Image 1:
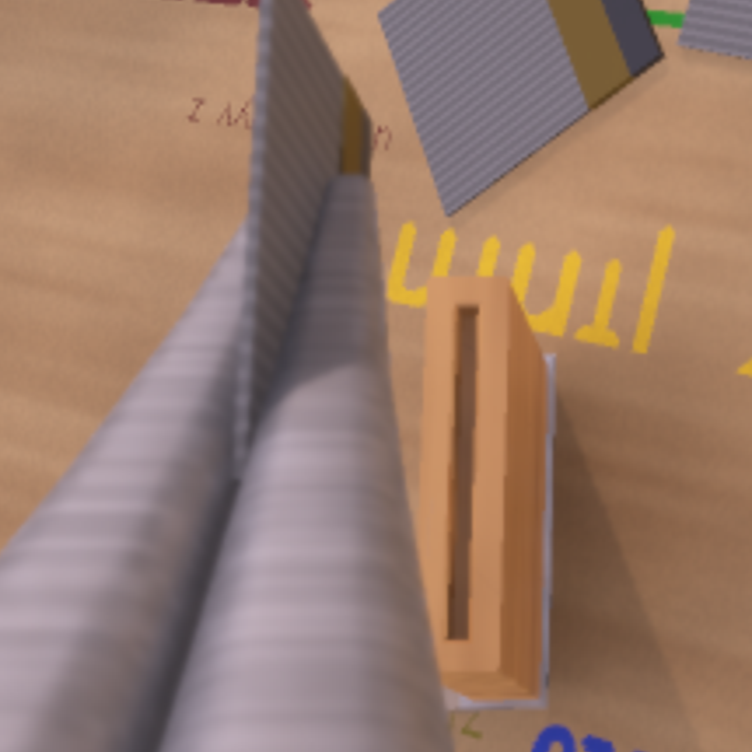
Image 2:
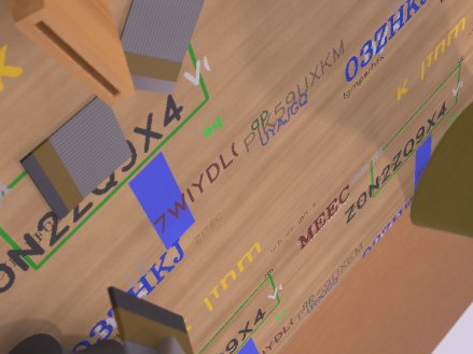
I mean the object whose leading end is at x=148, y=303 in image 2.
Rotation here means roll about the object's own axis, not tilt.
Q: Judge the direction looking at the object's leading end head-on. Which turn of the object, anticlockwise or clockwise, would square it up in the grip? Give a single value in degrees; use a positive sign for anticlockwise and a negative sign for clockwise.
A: 0
